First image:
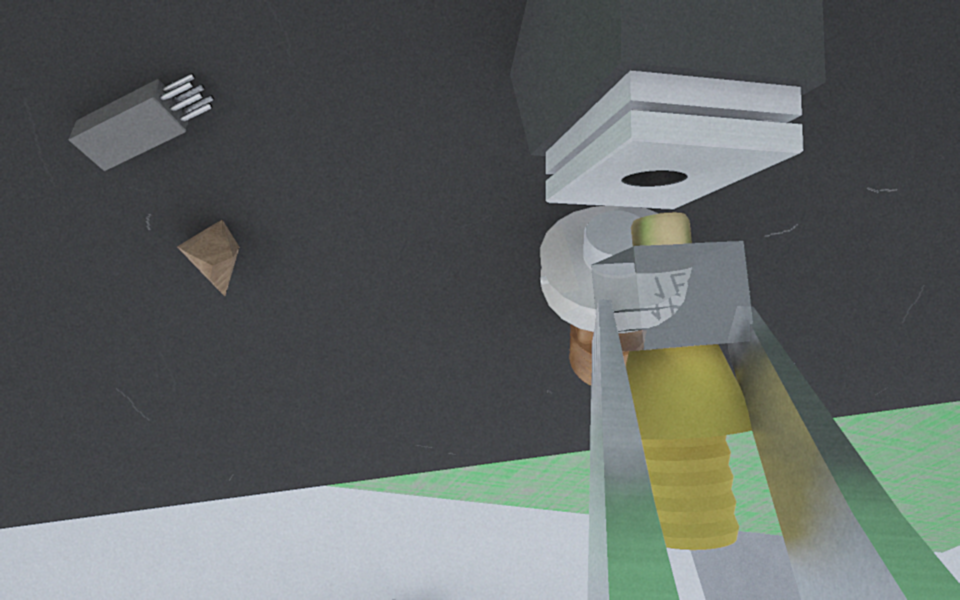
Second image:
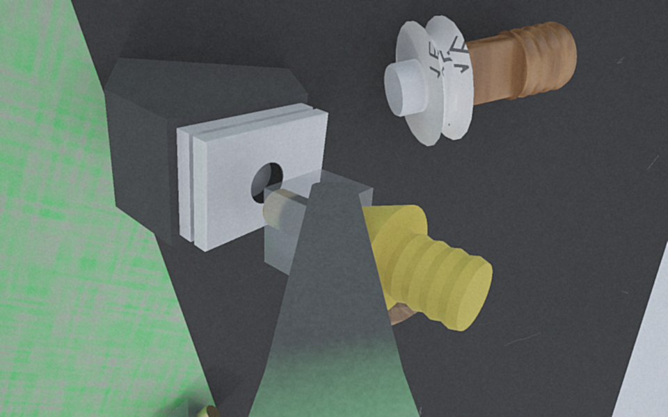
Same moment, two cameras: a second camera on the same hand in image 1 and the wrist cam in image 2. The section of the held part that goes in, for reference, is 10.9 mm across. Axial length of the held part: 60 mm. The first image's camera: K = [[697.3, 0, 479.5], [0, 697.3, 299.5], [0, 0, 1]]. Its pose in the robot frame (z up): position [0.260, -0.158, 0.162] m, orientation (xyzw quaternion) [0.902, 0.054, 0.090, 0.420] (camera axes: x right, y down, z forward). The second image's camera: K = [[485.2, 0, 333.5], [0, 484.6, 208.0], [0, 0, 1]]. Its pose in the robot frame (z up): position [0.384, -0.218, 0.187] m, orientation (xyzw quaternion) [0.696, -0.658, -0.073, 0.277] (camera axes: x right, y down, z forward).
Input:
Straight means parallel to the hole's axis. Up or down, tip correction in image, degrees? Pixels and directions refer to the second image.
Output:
Up 3°
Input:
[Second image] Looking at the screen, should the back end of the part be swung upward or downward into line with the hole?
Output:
downward
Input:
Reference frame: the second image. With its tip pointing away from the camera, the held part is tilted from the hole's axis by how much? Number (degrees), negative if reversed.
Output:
4
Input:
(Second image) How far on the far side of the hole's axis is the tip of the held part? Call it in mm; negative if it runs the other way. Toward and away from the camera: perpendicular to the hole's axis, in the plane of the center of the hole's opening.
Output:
-3
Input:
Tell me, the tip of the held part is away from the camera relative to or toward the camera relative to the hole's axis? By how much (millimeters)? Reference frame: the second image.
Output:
3 mm toward
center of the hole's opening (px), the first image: (654, 178)
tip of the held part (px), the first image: (659, 218)
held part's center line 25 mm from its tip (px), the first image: (673, 349)
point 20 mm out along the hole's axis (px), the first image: (655, 278)
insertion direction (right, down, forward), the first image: [0.00, -1.00, 0.09]
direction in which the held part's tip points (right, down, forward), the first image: [-0.08, -0.99, 0.09]
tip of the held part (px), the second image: (275, 206)
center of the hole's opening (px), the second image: (267, 183)
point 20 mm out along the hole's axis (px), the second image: (318, 209)
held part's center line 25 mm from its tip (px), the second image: (345, 238)
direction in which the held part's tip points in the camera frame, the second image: [-0.76, -0.32, 0.57]
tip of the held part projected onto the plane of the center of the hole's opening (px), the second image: (253, 194)
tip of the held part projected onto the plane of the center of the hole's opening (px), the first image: (658, 171)
